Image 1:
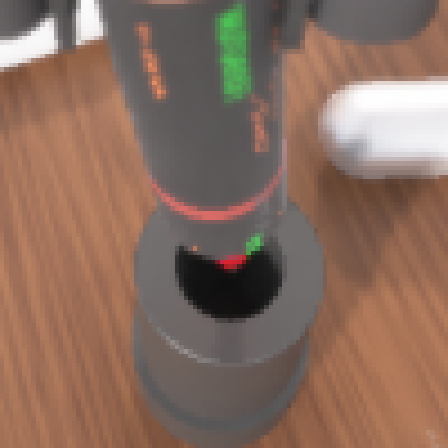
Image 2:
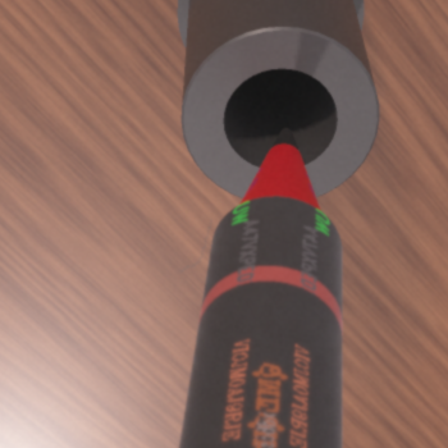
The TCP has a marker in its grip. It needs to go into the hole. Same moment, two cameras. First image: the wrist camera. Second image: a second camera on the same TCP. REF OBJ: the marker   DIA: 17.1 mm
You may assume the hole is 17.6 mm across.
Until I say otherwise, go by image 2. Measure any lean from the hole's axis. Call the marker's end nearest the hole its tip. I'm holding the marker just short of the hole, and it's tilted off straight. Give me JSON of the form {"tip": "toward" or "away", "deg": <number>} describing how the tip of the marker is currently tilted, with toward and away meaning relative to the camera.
{"tip": "toward", "deg": 2}
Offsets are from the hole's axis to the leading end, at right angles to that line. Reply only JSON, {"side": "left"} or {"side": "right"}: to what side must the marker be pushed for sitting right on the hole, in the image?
{"side": "left"}
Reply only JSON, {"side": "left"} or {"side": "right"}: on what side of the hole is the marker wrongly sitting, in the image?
{"side": "right"}
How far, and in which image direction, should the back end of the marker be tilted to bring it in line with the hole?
5° to the right
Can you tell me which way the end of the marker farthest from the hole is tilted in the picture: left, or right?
Left
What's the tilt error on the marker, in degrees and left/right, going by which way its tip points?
5° right
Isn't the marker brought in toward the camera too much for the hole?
No
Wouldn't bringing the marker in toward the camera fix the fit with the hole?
Yes
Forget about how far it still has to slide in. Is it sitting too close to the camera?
No
